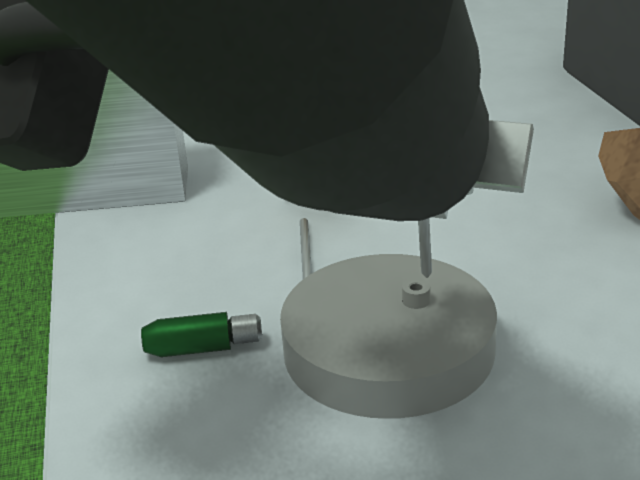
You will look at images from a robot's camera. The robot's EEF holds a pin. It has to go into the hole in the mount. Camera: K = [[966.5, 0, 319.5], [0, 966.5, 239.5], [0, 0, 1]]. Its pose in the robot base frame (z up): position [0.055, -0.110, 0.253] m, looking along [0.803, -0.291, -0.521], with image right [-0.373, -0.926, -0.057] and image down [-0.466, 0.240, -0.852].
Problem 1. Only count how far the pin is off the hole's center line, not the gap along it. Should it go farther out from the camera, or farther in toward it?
Farther out from the camera, 4.7 mm.

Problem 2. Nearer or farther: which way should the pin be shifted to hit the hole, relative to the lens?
Farther

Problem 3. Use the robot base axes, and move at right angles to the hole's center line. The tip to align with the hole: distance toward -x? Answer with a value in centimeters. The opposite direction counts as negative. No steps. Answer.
-0.62

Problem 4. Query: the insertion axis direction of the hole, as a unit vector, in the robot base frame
[0.00, 0.00, -1.00]

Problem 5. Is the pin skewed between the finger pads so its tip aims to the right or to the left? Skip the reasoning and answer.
Right

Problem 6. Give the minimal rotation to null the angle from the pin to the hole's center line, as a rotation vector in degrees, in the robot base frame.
[3, 1, 0]

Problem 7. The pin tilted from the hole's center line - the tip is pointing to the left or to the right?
Right

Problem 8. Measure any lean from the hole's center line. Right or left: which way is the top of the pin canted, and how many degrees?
Left, 2.6 degrees
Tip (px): (426, 276)
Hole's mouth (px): (416, 286)
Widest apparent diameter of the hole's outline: 13 px
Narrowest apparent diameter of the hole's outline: 7 px
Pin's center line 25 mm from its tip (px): (424, 225)
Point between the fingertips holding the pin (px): (424, 201)
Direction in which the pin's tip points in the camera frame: [0.11, 0.83, 0.55]
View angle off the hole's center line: 55.7°
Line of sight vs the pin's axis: 54.0°
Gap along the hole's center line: 0.78 cm
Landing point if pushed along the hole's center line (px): (426, 292)
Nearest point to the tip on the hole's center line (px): (416, 270)
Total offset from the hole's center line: 0.65 cm
